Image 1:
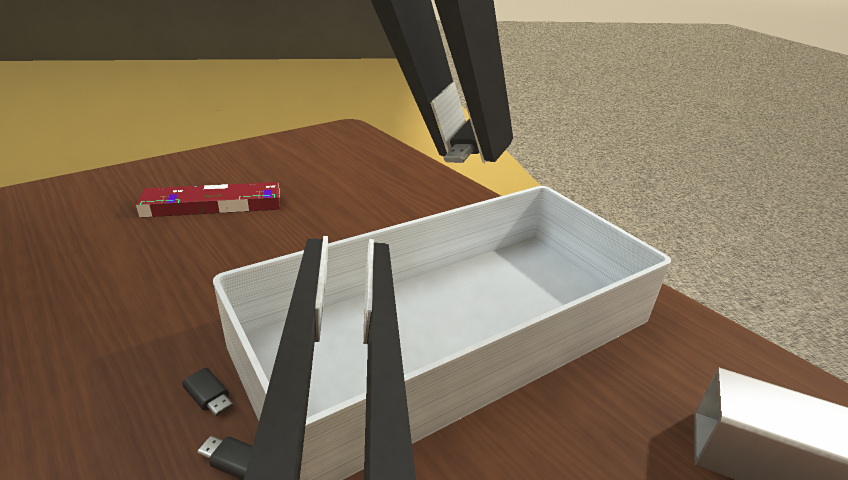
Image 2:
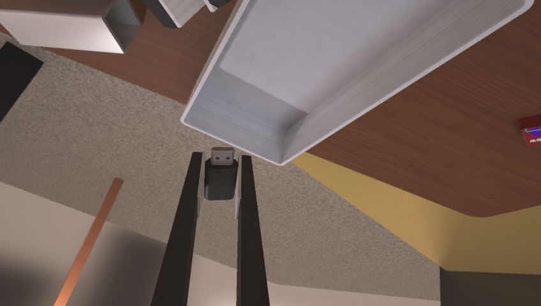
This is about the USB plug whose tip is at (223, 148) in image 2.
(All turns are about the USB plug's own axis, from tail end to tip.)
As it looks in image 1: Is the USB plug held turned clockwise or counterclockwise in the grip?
Counterclockwise
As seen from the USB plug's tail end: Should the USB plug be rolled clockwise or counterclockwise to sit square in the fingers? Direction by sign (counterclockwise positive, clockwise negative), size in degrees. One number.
6.0
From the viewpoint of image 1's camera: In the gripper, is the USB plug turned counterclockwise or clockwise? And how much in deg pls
Counterclockwise, 6.0 degrees
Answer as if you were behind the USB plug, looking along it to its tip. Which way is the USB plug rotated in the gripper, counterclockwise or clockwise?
Clockwise
